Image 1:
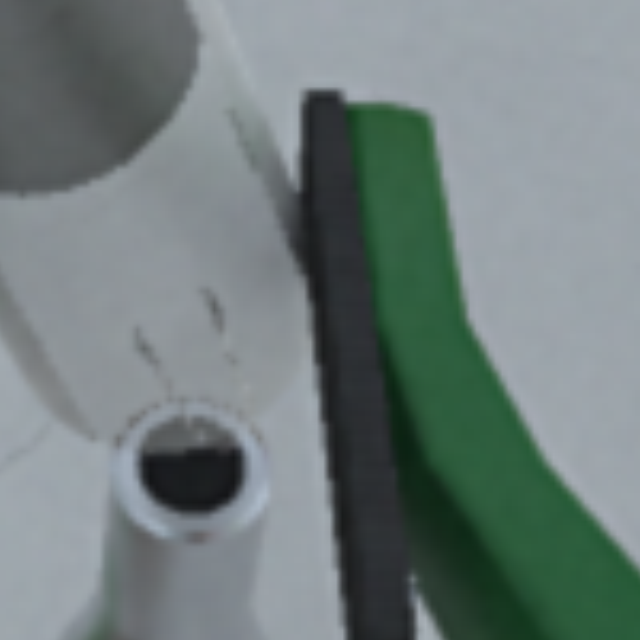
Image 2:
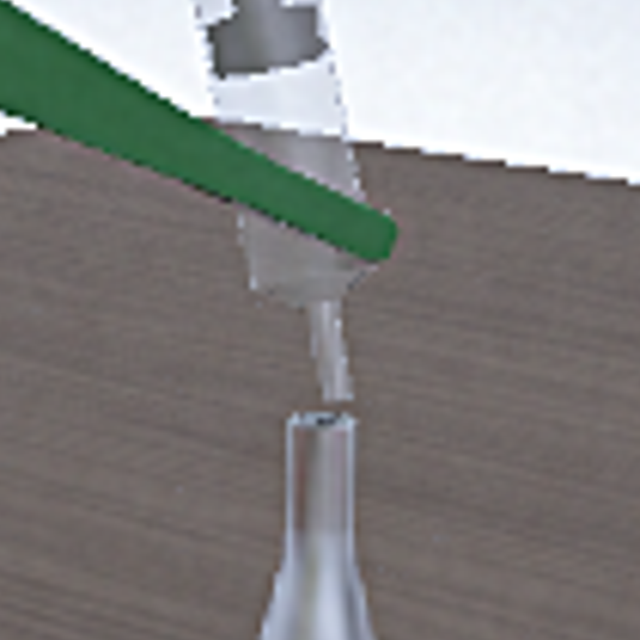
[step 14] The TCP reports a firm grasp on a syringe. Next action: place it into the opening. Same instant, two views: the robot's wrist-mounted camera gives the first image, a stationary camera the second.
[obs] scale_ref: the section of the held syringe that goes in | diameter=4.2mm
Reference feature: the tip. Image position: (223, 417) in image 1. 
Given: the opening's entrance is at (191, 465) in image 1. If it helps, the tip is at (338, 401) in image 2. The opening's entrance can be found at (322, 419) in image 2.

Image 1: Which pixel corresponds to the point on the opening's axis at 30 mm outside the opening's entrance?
(234, 115)

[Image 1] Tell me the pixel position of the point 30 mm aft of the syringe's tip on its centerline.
(90, 149)

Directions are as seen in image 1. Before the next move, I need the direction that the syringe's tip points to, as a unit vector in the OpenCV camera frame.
[0.24, 0.53, 0.82]

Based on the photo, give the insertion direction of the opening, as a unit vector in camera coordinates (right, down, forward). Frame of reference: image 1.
[-0.02, 0.65, 0.76]

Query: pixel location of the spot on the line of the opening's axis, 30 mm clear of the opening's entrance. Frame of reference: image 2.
(327, 160)

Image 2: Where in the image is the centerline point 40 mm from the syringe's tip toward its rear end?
(269, 62)

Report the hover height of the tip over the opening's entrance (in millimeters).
2.2 mm

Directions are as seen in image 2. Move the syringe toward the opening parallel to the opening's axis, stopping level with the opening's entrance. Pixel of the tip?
(338, 420)

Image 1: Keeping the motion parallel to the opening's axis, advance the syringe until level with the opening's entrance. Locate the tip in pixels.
(220, 440)

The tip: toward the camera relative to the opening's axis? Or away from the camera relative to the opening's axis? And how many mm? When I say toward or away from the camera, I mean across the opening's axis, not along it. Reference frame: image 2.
Toward, 0.8 mm

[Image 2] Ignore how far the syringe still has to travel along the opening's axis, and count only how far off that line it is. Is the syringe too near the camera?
Yes

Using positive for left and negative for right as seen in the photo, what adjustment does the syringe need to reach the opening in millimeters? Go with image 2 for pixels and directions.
+1.9 mm

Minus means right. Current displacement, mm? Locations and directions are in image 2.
-1.9 mm

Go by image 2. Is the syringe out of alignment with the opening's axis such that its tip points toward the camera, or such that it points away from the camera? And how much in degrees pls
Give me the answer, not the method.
Toward, 10.8 deg

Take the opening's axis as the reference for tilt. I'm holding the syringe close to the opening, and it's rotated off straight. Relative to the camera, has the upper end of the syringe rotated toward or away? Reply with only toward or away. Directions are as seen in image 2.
away

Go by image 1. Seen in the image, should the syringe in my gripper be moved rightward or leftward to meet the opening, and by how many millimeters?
Leftward, 1.2 mm

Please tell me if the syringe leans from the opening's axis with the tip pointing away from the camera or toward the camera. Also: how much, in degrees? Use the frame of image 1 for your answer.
Away, 9.8 deg

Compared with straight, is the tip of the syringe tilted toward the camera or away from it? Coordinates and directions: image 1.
The tip is tilted 9.8° away from the camera.
